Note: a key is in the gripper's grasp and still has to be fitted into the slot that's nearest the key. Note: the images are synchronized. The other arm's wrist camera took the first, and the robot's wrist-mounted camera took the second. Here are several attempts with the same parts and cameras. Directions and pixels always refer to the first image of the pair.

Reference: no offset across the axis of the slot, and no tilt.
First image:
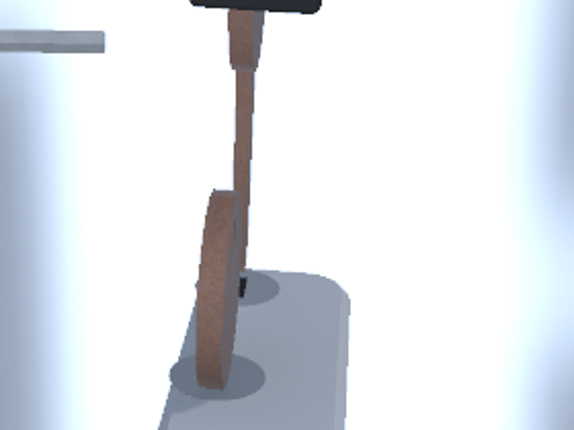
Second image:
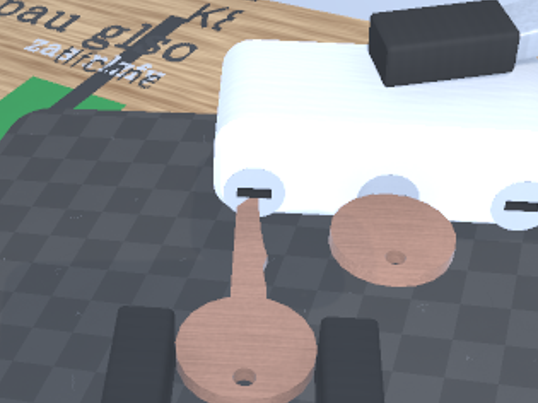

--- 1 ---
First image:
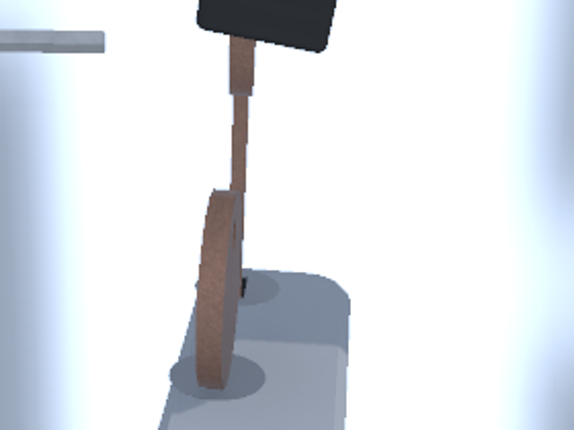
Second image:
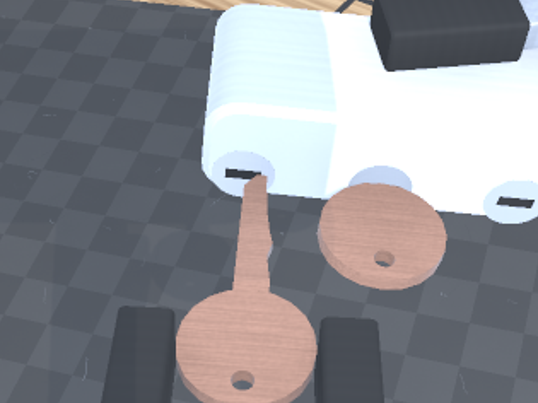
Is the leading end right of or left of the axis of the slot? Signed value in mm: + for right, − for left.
-0.5
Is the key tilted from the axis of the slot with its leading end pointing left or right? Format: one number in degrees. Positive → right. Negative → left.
0
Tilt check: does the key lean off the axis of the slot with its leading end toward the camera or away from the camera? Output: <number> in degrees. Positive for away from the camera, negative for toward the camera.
-1
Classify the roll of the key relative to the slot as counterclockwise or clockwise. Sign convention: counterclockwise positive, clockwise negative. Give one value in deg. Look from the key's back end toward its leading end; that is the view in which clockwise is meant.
4
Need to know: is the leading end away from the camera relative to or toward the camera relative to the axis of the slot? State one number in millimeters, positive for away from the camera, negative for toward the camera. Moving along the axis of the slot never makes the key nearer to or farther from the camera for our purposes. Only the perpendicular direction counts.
-3.8
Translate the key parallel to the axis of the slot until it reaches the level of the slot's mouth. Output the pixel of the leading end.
[233, 297]
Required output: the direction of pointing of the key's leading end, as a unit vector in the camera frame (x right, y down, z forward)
[-0.04, 0.83, 0.55]

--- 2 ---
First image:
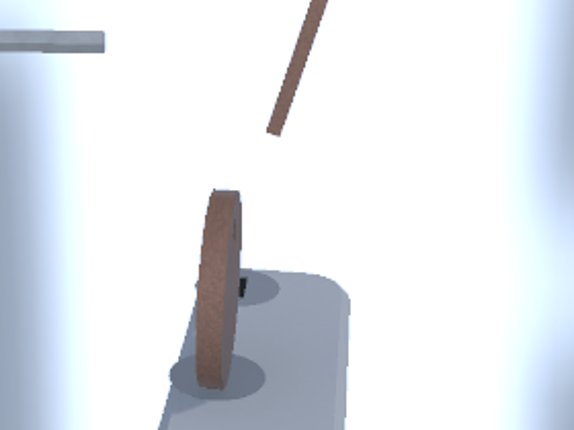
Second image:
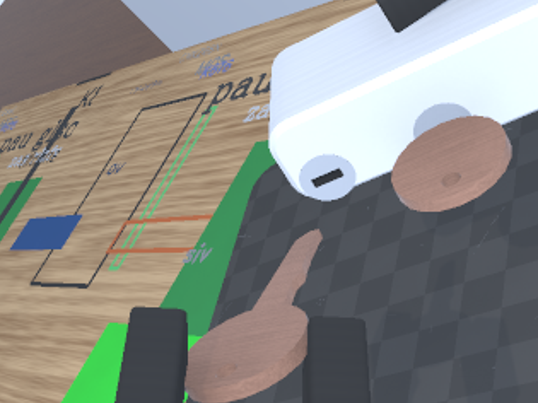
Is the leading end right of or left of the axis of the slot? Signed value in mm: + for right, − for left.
4.1
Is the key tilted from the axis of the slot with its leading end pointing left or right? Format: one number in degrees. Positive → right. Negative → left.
-17
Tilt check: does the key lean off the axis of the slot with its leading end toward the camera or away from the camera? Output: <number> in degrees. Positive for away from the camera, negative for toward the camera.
-11
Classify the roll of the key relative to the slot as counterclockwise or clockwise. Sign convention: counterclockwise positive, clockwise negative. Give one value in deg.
-2
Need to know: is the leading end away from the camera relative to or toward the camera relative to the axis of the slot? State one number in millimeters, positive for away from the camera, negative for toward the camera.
0.8
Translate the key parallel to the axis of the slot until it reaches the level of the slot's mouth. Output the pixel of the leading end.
[264, 286]
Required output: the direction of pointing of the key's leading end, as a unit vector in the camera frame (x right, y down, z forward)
[-0.33, 0.86, 0.38]

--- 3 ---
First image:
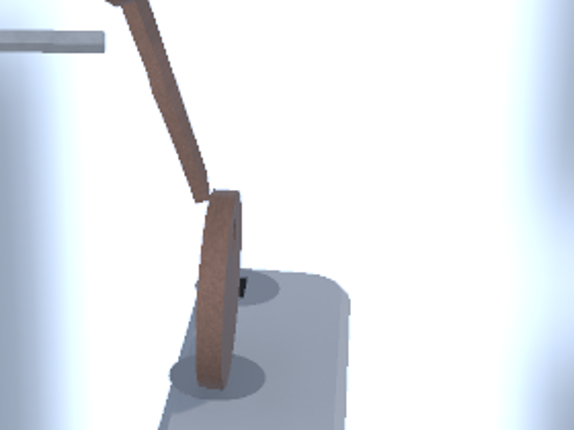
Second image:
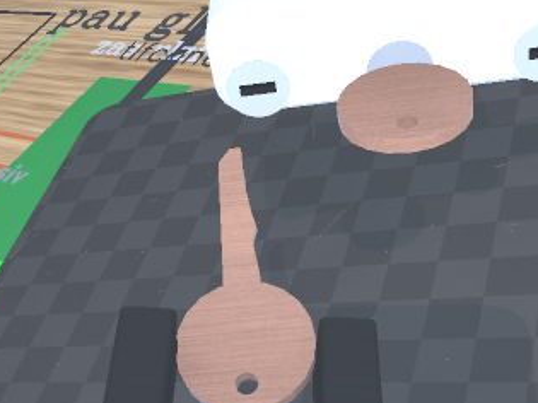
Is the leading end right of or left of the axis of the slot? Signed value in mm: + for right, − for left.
-5.5
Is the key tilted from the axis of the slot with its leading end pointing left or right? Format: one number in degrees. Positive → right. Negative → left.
20
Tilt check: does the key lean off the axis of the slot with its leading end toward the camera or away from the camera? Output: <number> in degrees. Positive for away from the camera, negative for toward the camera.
0
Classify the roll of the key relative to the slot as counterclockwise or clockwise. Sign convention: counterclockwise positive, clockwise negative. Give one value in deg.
-3
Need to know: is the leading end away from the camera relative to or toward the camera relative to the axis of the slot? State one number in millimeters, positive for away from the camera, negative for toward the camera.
5.5
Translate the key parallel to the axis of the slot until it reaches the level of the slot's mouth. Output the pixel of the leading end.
[201, 270]
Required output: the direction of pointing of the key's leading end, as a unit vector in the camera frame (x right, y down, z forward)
[0.30, 0.78, 0.54]

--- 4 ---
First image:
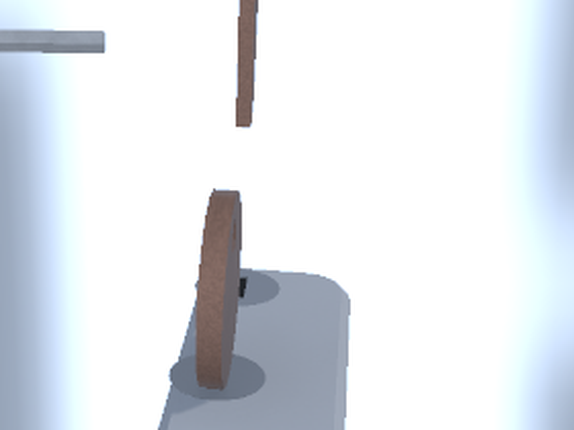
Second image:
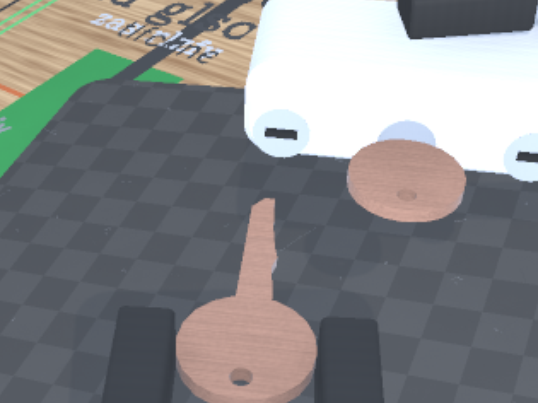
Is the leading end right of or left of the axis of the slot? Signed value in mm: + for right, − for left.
-0.1
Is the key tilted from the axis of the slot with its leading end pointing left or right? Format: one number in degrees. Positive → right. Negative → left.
0
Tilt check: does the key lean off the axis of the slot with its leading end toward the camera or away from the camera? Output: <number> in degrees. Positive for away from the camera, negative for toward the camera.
0
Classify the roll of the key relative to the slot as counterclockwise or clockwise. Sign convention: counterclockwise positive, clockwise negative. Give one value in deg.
0
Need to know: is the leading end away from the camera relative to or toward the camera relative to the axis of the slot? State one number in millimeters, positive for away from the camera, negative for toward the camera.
0.0
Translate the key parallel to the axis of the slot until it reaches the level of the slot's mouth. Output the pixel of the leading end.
[237, 287]
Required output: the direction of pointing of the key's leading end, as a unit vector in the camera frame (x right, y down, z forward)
[-0.04, 0.82, 0.57]

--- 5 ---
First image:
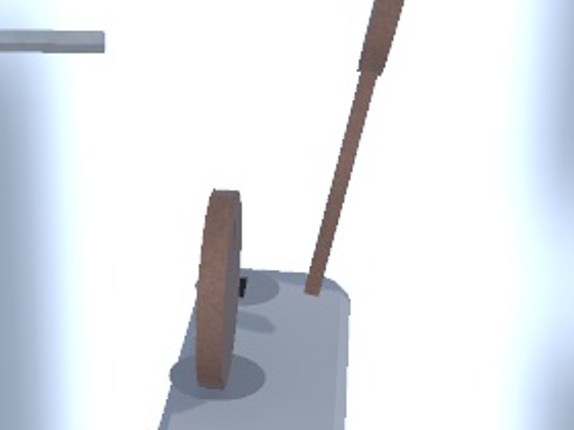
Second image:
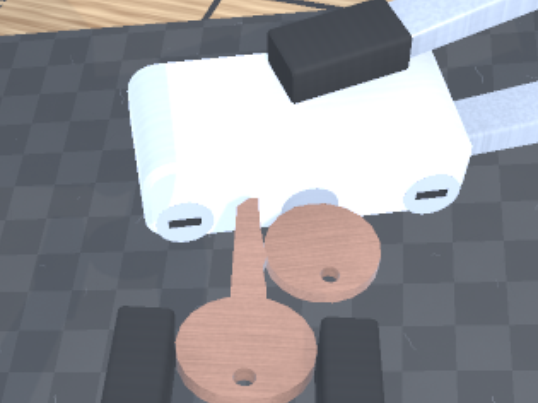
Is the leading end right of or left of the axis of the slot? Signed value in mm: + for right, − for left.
10.6
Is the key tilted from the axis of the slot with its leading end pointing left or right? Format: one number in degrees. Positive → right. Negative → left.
-10
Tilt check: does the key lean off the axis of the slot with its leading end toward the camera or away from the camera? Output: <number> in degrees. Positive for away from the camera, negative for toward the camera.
-12
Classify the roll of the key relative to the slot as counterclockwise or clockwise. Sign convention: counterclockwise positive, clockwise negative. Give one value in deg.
-1
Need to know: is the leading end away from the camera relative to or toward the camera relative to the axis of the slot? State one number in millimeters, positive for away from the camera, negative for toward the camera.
-14.0
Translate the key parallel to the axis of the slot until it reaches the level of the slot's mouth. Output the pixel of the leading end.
[308, 334]
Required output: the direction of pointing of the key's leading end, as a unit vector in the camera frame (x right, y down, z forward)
[-0.23, 0.89, 0.39]
